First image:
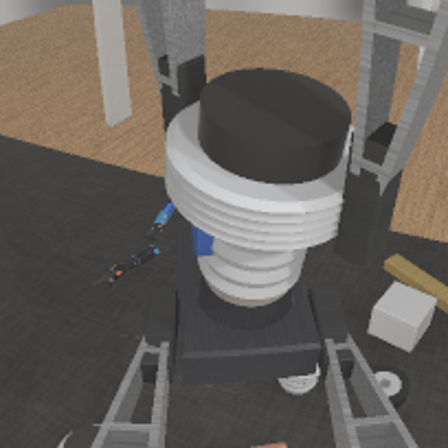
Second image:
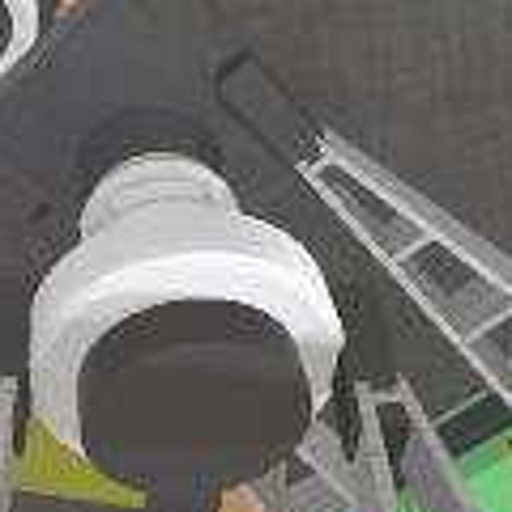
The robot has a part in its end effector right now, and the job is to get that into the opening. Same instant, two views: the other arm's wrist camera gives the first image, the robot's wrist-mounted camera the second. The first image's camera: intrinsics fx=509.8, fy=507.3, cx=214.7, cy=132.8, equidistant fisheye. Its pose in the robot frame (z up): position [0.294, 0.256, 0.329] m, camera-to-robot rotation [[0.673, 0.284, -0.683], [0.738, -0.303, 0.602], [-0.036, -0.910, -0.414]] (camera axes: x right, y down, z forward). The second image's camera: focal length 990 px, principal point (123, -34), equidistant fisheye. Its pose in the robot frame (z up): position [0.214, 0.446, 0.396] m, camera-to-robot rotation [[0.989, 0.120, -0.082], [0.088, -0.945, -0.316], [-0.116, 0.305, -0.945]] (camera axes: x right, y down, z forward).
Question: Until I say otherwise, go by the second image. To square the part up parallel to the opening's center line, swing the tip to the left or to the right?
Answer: right

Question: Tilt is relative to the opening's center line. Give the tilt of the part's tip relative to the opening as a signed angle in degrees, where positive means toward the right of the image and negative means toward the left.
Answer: -6°

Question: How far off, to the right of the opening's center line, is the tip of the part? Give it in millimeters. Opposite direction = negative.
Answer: +1.5

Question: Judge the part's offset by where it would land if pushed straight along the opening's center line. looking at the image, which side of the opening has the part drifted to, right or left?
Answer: right

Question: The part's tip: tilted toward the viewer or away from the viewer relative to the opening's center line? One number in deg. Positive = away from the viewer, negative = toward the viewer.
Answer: 0

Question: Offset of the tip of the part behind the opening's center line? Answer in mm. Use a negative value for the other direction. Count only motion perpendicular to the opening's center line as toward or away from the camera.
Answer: +1.6

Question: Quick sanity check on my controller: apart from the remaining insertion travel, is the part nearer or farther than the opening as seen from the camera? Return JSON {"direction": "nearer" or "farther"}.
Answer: {"direction": "farther"}
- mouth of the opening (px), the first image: (245, 292)
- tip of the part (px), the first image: (247, 272)
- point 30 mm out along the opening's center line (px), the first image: (249, 221)
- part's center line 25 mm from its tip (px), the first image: (258, 212)
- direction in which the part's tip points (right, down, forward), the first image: [-0.07, 0.83, 0.56]
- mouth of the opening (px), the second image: (149, 171)
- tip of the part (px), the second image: (157, 207)
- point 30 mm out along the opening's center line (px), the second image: (149, 257)
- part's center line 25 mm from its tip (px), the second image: (171, 286)
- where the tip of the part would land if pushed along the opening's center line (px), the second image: (156, 177)
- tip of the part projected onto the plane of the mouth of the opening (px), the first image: (246, 297)

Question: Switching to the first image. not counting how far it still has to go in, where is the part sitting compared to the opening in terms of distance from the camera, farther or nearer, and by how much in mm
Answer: nearer, 2.2 mm

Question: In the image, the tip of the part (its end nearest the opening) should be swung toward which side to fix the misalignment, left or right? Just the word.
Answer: right
